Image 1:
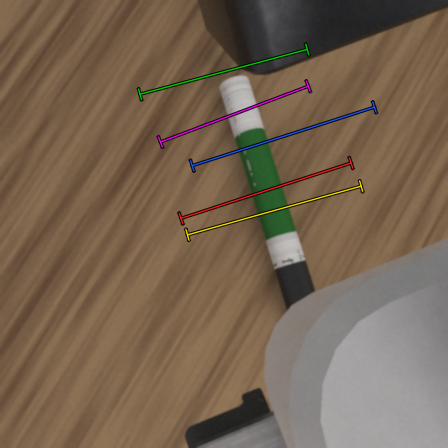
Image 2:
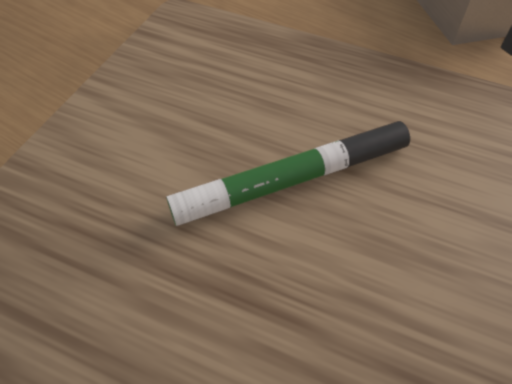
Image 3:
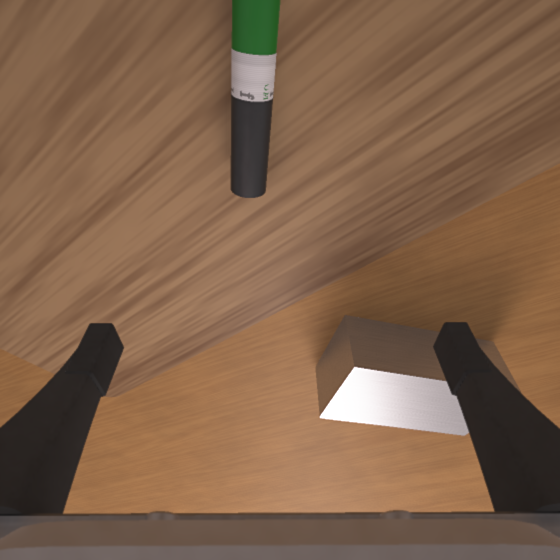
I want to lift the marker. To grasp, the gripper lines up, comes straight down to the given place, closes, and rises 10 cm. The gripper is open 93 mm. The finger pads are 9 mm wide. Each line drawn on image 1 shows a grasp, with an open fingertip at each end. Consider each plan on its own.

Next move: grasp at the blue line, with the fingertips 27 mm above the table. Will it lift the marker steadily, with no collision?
No

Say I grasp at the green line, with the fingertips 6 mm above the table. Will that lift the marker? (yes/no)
no
